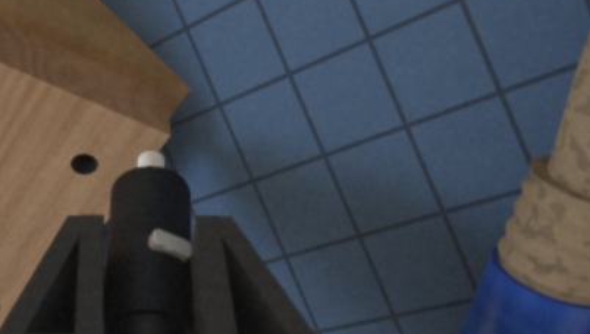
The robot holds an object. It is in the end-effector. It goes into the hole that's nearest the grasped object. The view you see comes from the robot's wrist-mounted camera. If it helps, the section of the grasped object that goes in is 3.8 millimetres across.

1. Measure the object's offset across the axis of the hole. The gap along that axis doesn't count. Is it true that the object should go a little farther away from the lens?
Yes
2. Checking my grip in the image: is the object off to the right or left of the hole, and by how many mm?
Right, 9.6 mm
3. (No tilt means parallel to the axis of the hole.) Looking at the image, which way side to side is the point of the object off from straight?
Right
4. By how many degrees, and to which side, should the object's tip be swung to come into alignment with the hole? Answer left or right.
2 degrees, left
